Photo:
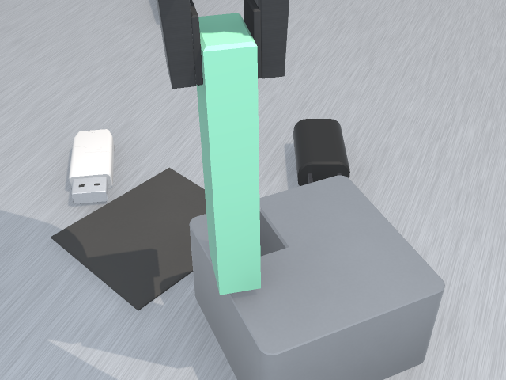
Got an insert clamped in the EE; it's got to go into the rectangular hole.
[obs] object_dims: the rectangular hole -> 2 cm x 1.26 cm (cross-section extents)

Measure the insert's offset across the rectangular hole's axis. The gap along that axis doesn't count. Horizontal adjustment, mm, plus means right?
7 mm
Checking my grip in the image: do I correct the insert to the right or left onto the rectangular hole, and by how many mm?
Right, 7 mm
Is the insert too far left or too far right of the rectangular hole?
left
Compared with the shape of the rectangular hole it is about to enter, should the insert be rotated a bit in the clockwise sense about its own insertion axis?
No
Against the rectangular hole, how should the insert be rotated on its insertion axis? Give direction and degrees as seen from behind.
Anticlockwise 13°
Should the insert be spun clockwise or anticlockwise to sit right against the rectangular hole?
anticlockwise
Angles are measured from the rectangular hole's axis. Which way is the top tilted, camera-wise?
Away from the camera.
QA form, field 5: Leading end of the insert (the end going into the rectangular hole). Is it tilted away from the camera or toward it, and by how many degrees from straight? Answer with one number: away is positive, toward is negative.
-3°
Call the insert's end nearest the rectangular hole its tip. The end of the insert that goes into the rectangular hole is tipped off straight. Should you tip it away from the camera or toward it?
away
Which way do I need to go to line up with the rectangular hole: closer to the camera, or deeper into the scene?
Deeper into the scene.
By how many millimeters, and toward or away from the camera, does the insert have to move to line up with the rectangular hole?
19 mm away from the camera.
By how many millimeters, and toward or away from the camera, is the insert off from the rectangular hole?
19 mm toward the camera.
